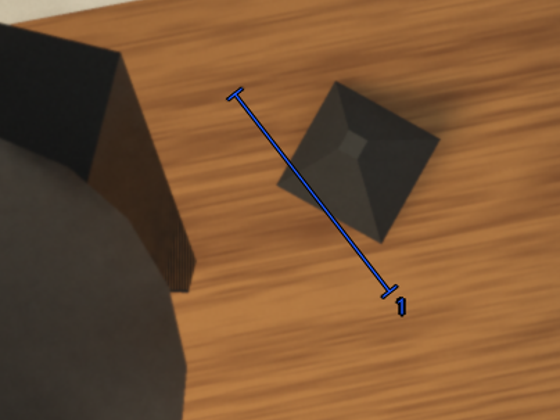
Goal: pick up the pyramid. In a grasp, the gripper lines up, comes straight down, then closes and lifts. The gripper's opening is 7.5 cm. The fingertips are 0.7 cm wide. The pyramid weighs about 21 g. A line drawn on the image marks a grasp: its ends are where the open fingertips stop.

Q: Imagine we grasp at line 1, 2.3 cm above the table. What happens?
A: The fingers miss it, and close on air.
